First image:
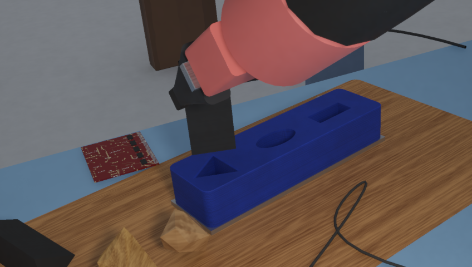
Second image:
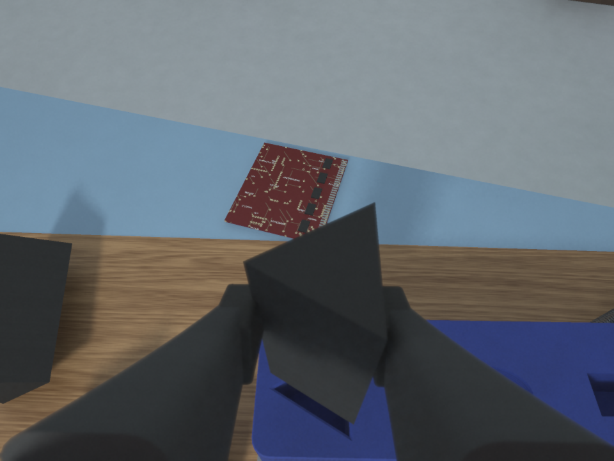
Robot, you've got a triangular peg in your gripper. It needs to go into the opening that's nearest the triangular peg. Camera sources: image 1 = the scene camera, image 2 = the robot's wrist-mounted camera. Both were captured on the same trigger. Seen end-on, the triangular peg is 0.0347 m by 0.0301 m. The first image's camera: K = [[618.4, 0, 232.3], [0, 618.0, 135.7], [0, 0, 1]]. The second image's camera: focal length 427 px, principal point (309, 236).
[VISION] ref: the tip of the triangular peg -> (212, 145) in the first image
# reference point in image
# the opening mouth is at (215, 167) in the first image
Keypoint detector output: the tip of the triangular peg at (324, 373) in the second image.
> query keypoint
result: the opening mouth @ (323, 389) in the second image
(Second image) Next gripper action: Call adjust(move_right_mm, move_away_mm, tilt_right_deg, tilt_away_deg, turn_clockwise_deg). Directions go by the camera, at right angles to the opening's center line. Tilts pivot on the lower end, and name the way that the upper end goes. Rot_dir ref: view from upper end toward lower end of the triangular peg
adjust(0.0, 0.0, 0, 0, 0)
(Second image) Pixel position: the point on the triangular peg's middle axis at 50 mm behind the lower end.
(329, 317)
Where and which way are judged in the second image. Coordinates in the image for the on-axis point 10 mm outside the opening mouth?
(323, 381)
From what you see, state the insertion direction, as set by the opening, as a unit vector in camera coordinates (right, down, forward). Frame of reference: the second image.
[0.00, 0.57, 0.82]
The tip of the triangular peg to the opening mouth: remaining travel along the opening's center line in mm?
20.1 mm
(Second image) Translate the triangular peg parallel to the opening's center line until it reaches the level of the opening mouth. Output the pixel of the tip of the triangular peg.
(323, 389)
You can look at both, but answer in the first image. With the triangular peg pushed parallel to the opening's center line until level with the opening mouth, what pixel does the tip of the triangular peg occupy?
(215, 167)
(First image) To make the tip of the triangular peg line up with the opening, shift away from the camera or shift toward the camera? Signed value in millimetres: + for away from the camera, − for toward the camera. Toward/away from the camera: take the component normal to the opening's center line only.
0.0
